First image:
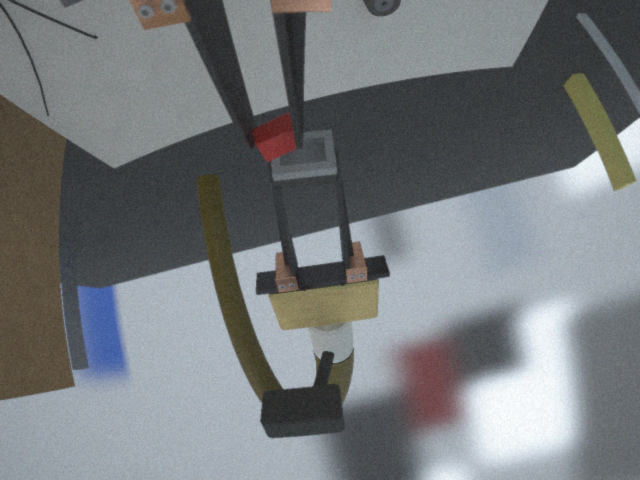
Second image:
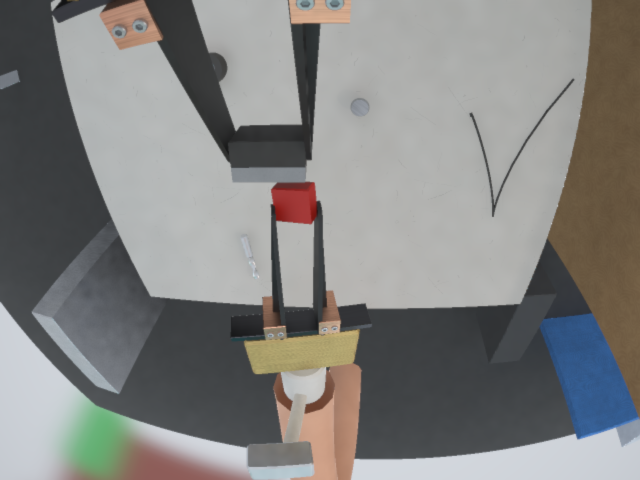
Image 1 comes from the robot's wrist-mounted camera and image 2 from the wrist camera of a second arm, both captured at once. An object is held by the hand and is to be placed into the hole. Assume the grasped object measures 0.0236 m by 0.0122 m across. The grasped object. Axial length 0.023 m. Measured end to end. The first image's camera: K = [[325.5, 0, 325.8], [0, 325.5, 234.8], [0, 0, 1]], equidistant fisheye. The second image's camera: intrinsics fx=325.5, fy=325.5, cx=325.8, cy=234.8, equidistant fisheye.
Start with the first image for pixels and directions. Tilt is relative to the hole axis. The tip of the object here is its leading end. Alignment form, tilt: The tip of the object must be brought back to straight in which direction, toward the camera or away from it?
The tip must be brought back 2.9° toward the camera.
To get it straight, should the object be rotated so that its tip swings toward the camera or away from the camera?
Toward the camera
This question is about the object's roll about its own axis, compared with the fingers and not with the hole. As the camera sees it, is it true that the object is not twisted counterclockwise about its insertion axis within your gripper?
No
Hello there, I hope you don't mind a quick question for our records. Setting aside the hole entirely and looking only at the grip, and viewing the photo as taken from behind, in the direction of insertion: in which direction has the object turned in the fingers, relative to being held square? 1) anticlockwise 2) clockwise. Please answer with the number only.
1
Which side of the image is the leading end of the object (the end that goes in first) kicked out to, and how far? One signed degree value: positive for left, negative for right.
-5.9°
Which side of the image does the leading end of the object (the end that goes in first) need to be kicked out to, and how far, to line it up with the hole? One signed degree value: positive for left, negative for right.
5.9°
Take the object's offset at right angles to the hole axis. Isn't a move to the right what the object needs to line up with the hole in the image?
Yes
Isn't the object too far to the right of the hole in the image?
No
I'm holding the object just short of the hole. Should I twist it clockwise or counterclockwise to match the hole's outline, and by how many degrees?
Clockwise, 17.7 degrees.
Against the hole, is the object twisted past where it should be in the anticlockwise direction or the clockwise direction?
anticlockwise
